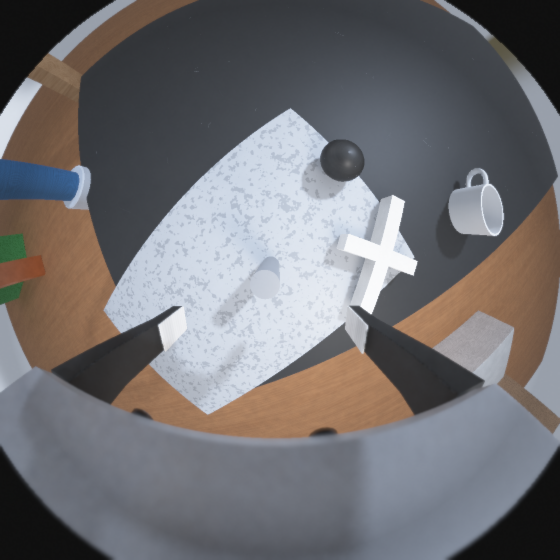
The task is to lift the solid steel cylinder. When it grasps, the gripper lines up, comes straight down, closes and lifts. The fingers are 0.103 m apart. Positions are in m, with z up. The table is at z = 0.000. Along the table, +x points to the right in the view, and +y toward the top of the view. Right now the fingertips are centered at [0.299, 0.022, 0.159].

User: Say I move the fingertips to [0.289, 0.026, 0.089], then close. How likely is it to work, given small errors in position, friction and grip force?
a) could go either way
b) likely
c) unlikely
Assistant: a
